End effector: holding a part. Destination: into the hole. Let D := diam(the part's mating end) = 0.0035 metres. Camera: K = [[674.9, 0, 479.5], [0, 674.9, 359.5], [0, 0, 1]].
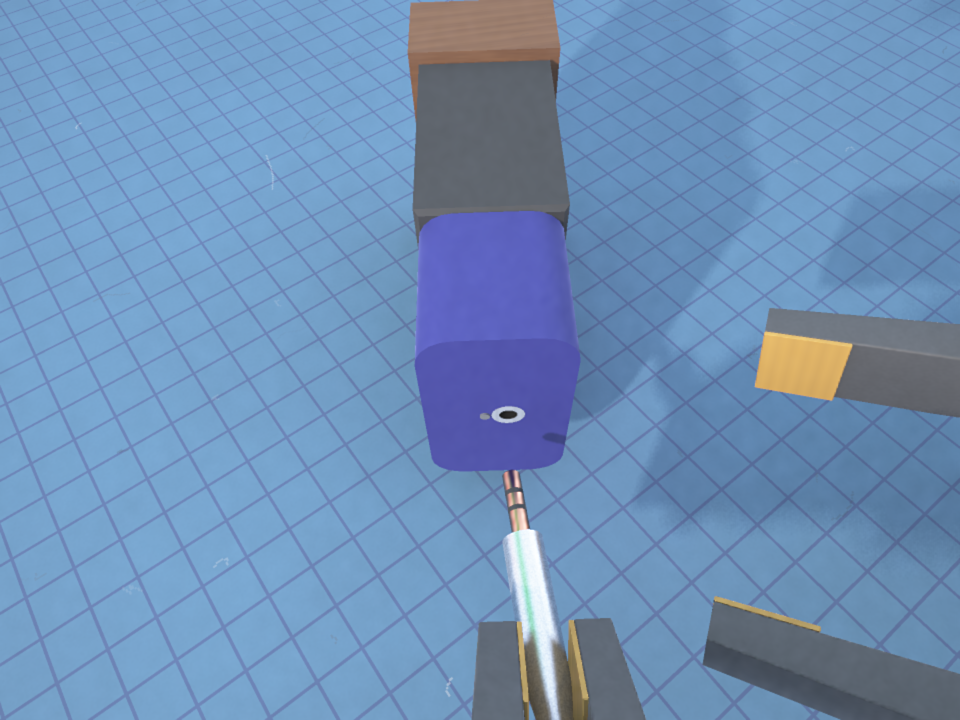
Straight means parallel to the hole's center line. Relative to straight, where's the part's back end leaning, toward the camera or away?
It's leaning toward the camera.

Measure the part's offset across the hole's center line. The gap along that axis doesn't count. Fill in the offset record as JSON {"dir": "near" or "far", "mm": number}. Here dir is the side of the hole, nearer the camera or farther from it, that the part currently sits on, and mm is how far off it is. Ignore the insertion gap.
{"dir": "far", "mm": 2.9}

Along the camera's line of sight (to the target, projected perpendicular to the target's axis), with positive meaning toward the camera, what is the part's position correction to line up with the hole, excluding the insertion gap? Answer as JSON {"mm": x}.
{"mm": 2.9}

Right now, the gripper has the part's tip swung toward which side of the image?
Left

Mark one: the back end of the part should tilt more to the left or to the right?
left

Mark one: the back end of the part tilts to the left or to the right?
right
